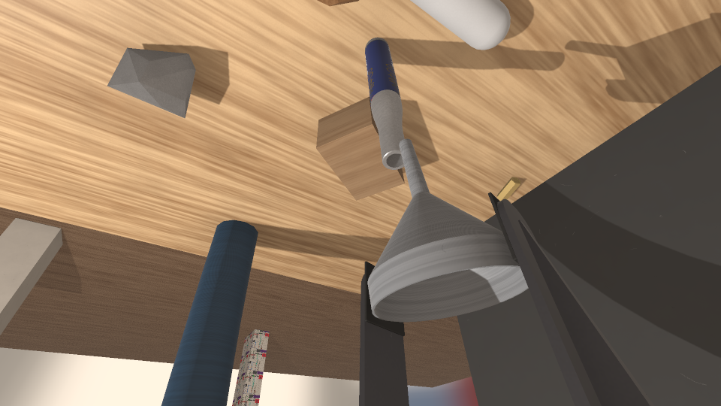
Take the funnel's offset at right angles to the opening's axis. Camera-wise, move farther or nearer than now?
Farther
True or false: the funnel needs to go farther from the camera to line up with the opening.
True
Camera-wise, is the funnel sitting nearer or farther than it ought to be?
nearer
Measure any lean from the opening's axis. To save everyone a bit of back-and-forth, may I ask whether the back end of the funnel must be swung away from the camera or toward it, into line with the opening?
Toward
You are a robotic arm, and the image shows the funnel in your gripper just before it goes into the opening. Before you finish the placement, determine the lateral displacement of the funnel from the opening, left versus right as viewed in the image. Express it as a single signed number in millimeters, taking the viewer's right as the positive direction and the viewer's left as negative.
+6.4 mm
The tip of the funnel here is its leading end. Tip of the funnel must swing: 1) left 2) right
2
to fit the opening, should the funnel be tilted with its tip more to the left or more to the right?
right
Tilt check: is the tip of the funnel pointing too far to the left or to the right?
left
